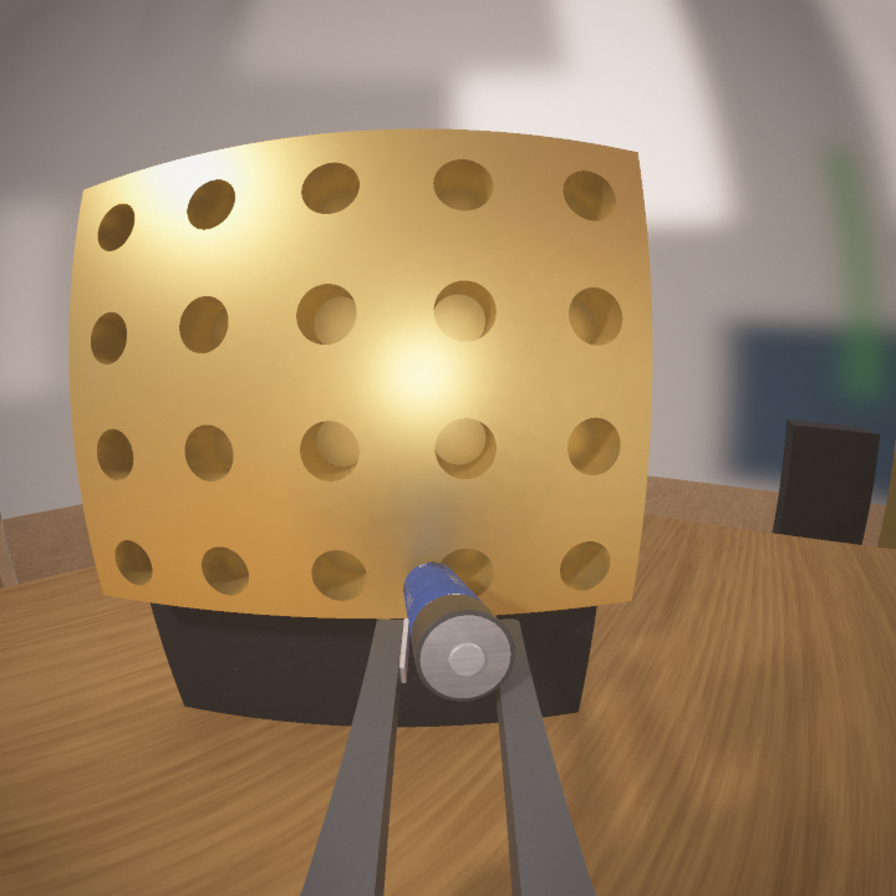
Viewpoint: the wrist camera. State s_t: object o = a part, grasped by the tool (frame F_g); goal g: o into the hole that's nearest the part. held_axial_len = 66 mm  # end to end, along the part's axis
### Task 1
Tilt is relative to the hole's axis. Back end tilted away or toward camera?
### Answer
toward
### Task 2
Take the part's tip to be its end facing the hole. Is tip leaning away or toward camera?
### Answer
away
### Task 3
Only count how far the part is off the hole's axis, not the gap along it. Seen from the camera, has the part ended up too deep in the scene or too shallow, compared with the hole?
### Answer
Too deep
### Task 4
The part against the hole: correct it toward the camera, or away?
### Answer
toward the camera
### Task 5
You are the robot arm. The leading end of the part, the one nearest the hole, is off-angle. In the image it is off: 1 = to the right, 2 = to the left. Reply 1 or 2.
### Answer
2
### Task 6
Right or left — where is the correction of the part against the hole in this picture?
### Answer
Right
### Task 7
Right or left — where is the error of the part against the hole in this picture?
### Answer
Left
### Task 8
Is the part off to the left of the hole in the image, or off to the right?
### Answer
It's off to the left.
